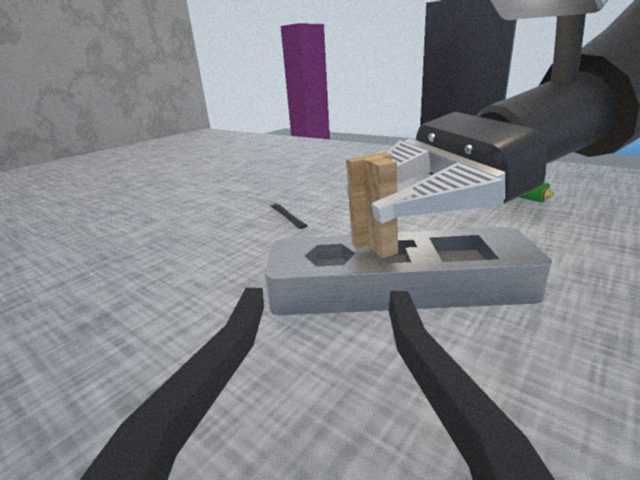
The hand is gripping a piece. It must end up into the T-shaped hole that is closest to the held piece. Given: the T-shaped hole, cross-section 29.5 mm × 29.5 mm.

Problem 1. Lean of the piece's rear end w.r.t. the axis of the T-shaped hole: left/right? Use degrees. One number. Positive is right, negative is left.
-2.0
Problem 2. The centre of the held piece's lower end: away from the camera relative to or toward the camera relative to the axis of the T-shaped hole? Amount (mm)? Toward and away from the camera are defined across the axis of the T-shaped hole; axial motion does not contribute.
toward, 2 mm
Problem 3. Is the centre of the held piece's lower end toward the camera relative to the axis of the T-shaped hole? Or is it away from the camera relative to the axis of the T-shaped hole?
toward
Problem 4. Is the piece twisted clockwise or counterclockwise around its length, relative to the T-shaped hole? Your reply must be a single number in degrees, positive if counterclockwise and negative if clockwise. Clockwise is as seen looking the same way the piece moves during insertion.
21.2
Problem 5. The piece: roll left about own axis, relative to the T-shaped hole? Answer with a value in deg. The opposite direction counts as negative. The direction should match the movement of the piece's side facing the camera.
-21.2
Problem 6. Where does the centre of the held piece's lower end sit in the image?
(379, 247)
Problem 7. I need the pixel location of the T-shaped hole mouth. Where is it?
(395, 251)
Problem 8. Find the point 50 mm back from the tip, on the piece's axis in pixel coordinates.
(376, 168)
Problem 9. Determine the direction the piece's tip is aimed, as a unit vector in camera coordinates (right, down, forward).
[0.10, 0.91, 0.41]
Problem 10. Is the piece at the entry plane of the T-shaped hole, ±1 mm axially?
no
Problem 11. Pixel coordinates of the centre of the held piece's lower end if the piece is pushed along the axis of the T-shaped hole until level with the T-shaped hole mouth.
(379, 252)
